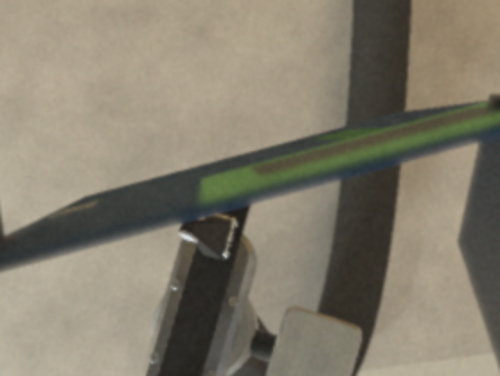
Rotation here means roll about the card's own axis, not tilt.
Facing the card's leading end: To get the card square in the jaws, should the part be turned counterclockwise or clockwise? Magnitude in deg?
counterclockwise, 16°
